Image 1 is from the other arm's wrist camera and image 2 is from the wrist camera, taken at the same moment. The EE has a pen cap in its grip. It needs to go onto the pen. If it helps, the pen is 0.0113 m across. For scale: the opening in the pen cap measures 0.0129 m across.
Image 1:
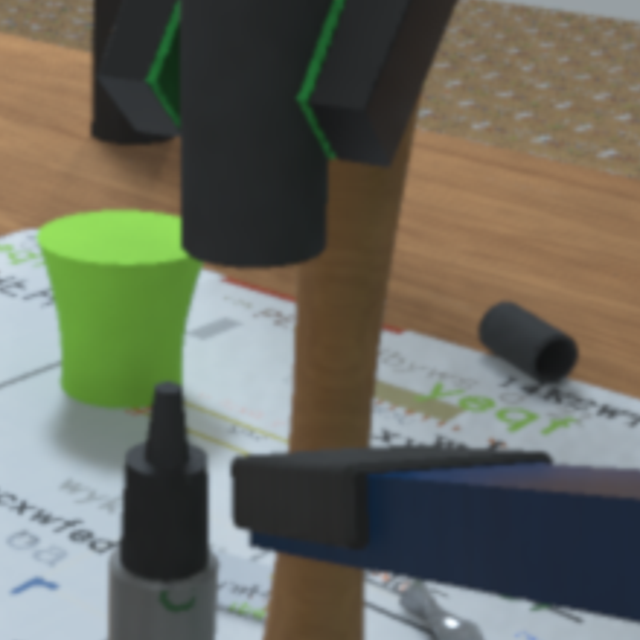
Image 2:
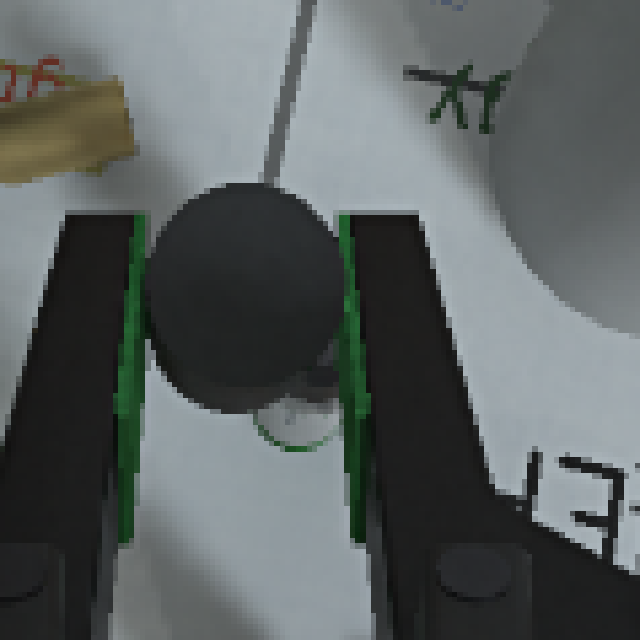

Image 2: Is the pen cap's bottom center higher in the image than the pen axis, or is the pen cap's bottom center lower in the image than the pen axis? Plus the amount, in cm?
0.16 cm lower
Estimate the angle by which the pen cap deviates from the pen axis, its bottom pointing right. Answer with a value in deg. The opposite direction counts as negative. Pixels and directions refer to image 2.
-2.4
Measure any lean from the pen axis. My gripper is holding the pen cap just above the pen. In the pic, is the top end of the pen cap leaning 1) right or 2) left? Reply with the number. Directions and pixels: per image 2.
1
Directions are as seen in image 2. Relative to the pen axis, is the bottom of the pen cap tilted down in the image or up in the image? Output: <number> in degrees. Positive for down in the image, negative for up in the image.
-0.1
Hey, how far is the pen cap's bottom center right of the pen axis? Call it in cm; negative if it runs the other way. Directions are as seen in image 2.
-0.92
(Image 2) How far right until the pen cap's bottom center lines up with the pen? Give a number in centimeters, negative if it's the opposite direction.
0.92
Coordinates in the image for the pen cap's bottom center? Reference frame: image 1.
(253, 248)
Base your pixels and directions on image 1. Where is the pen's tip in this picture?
(168, 387)
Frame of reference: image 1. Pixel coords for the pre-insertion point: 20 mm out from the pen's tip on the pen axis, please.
(173, 224)
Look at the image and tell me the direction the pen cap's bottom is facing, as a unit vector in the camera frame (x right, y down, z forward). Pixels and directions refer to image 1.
[0.03, 0.92, 0.39]
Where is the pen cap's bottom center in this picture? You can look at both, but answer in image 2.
(233, 324)
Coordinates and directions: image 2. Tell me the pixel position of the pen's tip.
(323, 329)
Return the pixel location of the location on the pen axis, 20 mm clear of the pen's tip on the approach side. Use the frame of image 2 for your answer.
(331, 304)
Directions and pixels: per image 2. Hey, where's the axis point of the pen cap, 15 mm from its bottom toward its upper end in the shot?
(239, 304)
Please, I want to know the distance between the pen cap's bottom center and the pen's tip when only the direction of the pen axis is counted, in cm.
1.84
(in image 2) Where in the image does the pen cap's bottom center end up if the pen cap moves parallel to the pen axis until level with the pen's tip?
(234, 345)
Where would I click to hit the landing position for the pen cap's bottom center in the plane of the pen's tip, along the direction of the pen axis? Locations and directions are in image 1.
(245, 399)
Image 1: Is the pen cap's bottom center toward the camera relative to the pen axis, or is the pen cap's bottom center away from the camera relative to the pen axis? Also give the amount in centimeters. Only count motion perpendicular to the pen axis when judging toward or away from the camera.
0.26 cm toward
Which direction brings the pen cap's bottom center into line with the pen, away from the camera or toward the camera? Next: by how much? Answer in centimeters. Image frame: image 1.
0.26 cm away
